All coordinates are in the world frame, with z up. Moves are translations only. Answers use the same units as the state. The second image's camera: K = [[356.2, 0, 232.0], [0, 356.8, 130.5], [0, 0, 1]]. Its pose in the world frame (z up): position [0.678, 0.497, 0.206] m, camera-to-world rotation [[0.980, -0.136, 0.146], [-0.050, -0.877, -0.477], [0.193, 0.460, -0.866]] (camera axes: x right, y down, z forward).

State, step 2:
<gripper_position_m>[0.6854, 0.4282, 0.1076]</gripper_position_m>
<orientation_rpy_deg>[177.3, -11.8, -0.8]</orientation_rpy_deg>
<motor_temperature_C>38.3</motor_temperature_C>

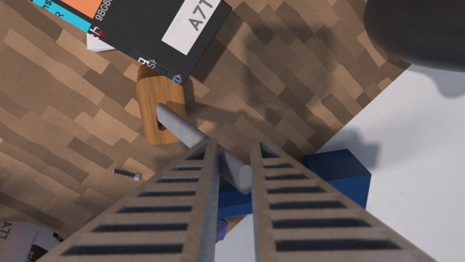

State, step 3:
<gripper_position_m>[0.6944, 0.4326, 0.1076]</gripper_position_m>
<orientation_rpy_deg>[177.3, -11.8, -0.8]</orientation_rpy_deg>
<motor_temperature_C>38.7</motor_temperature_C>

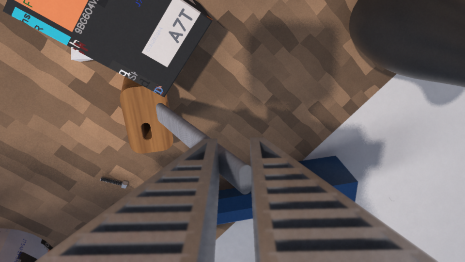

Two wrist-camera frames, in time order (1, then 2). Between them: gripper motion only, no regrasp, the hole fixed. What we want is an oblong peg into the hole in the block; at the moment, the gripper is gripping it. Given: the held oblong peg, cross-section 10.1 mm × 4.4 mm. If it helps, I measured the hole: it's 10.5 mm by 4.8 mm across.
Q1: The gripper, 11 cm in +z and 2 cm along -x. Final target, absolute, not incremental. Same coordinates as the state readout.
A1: [0.6744, 0.4326, 0.2176]
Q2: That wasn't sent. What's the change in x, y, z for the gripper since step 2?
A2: [0.0090, 0.0044, 0.0000]
